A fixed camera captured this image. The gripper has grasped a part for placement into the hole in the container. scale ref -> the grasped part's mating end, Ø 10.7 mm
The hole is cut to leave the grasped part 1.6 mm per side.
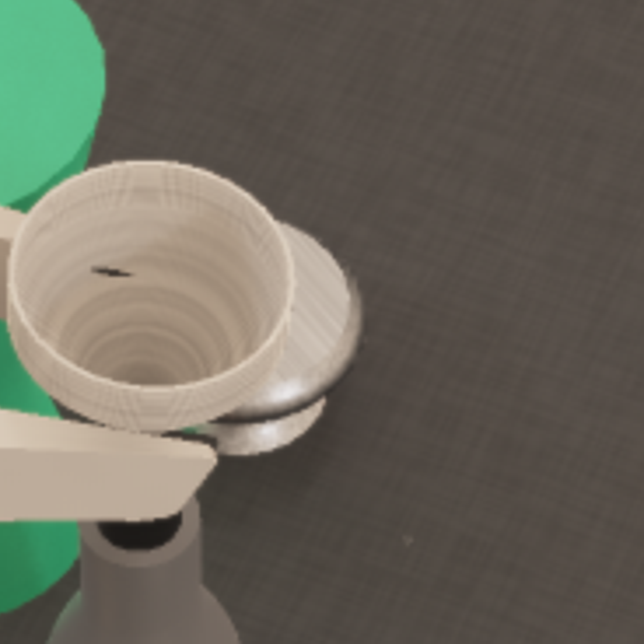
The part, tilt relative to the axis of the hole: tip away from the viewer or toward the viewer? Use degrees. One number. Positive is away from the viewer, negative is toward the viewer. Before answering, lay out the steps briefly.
If it were straight, the part would be seen about 36° from end-on
It's seen about 33° from end-on
Its top leans 36 - 33 = 3° toward the viewer, so its tip points away from the viewer
Final answer: 3

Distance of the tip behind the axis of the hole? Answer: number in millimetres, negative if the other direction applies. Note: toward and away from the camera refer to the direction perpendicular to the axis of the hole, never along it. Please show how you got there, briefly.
Tip at (132, 499), hole at (138, 516)
Gap along the axis ≈ 0.5 mm
Pushed straight in, it lands at (132, 501)
Its miss has a component of 15.8 px away from the viewer
Scale that way ≈ 5.01 px/mm
Offset = 15.8 / 5.01 = 3.2 mm
Final answer: 3.2

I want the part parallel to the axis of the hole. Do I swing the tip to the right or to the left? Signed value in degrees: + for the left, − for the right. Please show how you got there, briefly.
Tip at (132, 499)
50 mm back along its center line: (148, 319)
If it were straight, that would be at (125, 303)
The difference has a component of 22.0 px to the right
At about 6.68 px/mm, that's 22.0 / 6.68 = 3.3 mm
Its top leans asin(3.3 / 50) = 4° that way, so its tip points to the left
Final answer: -4
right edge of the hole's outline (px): (182, 515)
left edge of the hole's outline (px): (95, 518)
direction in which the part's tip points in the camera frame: [-0.10, 0.57, 0.81]
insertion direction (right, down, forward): [-0.03, 0.62, 0.78]
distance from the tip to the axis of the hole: 3.3 mm
